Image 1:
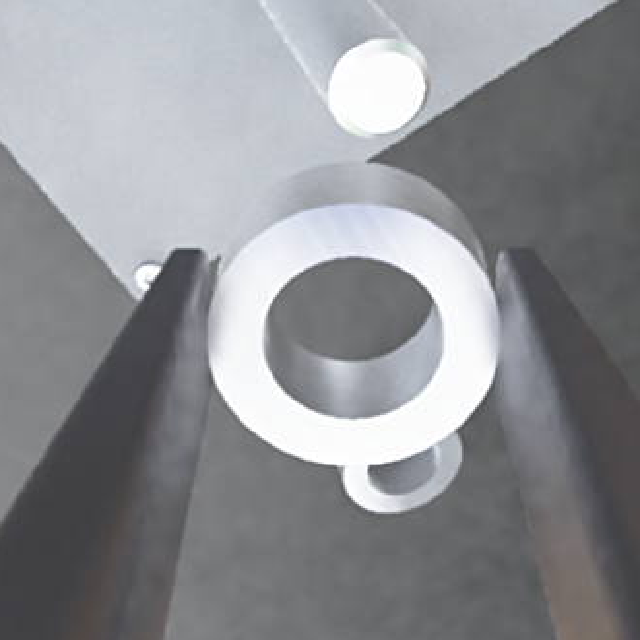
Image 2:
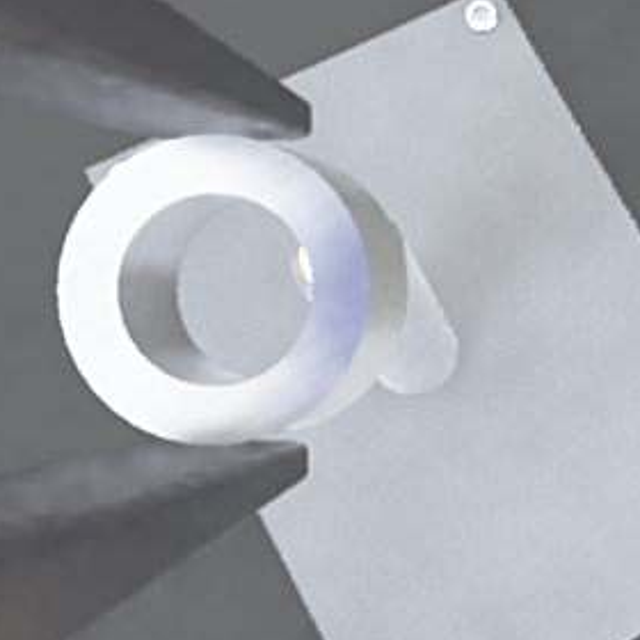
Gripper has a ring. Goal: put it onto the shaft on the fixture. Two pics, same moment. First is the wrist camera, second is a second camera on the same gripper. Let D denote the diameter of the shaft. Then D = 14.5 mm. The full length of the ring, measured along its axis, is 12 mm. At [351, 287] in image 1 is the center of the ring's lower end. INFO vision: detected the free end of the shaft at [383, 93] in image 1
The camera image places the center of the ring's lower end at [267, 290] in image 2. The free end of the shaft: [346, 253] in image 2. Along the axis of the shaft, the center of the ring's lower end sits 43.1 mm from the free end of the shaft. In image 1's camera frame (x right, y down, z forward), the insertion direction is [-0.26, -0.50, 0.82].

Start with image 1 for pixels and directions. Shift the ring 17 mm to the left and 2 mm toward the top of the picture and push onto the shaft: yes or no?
No. That move goes the wrong way. Tilt the ring's rear end 15.1° to the right and 7.5° toward the bottom of the picture, pivoting on its leading end. Move the ring 17 mm to the right and 2 mm toward the top of the picture. Then slide it straight on.
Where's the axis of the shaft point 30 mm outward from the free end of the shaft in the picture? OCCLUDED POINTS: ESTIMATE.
[460, 194]
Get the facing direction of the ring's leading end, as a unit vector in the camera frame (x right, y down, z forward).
[0.00, -0.40, 0.92]
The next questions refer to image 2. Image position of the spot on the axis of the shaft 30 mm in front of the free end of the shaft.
[292, 174]
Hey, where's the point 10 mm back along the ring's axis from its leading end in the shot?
[223, 289]
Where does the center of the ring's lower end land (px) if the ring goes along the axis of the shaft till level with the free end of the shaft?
[352, 379]
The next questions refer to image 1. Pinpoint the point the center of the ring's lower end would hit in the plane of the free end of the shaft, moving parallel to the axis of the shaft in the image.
[263, 119]
